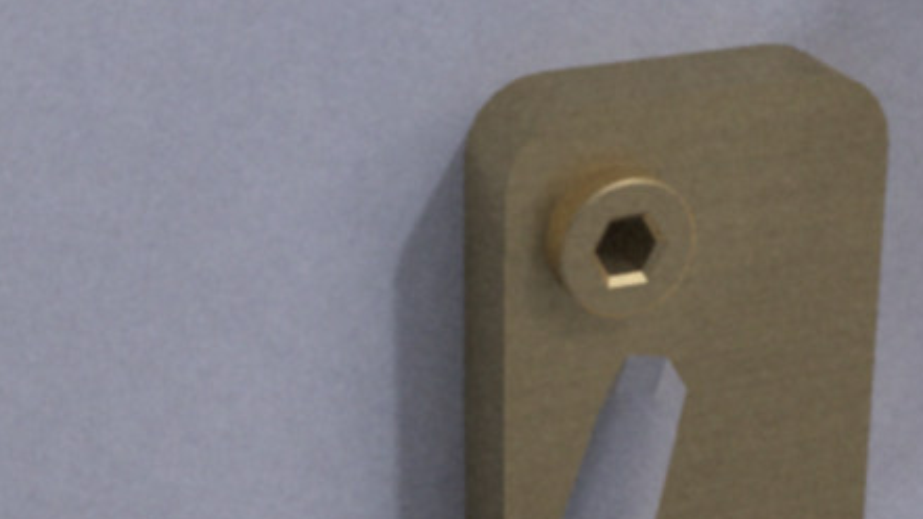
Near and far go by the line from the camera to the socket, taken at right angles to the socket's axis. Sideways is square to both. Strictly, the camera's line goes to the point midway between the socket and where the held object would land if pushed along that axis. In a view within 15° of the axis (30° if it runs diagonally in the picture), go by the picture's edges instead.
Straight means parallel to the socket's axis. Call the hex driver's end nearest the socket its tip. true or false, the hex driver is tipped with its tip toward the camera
false
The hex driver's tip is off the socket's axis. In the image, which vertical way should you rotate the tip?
Down
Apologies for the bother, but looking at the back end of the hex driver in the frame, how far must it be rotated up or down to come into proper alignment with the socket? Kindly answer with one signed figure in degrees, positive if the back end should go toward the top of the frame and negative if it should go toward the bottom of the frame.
+22°
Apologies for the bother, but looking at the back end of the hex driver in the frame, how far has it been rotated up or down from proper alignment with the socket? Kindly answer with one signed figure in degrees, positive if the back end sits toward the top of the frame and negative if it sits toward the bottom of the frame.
-22°
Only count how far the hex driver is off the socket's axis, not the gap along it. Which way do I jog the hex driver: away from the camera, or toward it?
away
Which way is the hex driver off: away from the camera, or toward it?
toward
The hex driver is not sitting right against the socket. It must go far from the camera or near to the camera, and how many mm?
Far from the camera, by 9.3 mm.
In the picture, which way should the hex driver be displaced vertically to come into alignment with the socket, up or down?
Up
